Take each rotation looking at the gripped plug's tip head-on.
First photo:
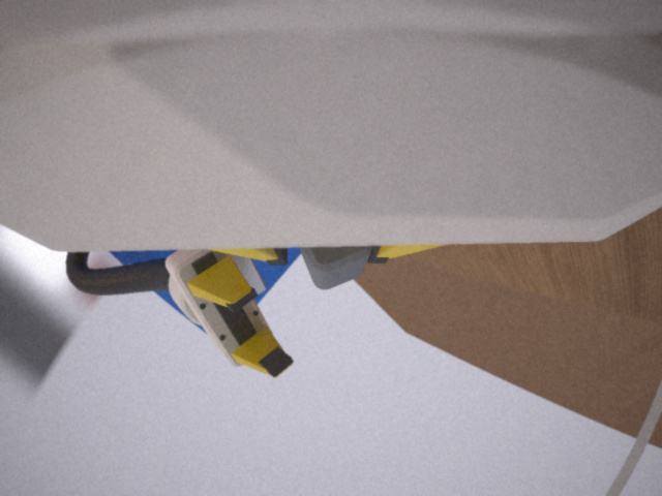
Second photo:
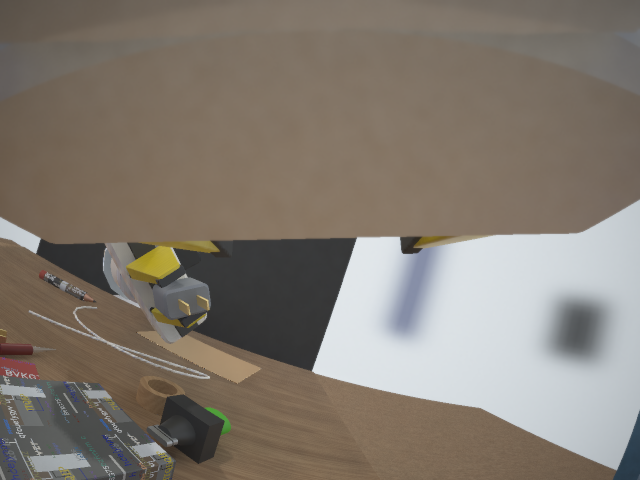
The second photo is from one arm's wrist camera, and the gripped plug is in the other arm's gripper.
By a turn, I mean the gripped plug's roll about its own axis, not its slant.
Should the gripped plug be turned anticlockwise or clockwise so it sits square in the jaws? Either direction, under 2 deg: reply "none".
anticlockwise
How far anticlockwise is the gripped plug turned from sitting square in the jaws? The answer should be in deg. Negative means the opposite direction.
-21
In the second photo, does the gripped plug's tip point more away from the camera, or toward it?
toward
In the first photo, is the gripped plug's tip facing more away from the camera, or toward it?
away
